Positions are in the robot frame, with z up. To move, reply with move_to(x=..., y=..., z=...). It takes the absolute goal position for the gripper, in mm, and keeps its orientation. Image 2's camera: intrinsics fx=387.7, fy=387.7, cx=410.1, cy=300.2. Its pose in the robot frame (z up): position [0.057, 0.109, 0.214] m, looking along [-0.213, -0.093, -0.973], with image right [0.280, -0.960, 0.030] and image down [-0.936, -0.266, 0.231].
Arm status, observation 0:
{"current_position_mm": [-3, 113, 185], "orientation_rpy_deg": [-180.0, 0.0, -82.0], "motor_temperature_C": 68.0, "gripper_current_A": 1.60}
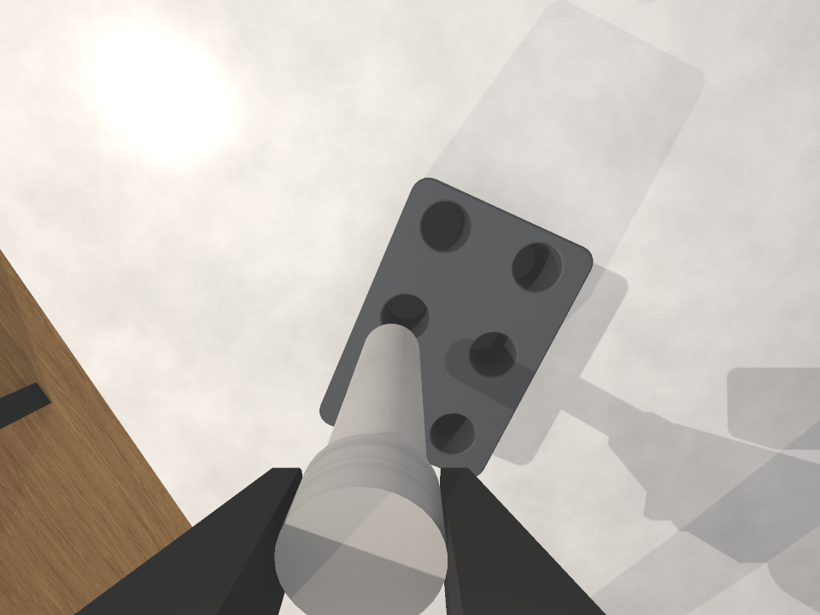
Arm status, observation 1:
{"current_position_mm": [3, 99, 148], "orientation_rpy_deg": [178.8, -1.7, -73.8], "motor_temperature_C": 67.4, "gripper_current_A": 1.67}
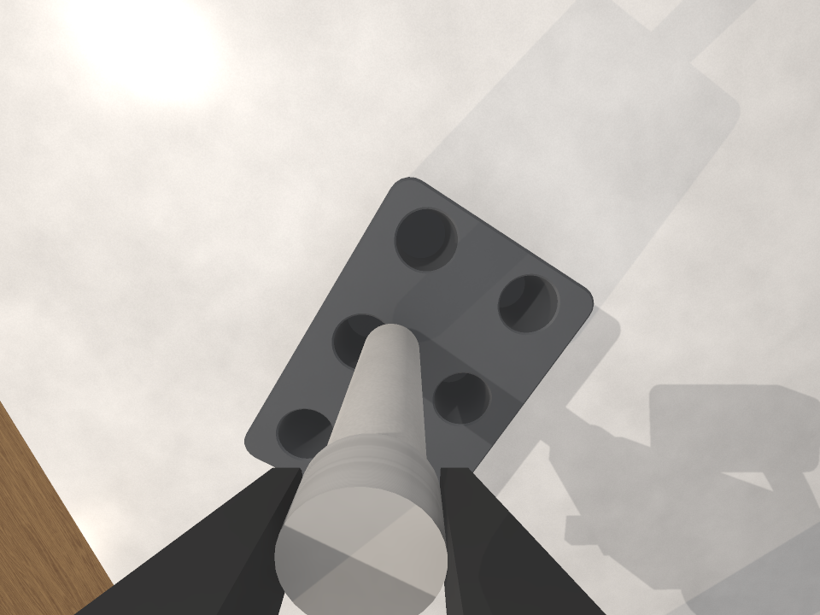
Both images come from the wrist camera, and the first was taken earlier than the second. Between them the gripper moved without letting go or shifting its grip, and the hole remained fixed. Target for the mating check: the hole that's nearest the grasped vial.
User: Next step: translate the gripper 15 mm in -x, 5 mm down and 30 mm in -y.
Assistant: move_to(x=-12, y=69, z=143)
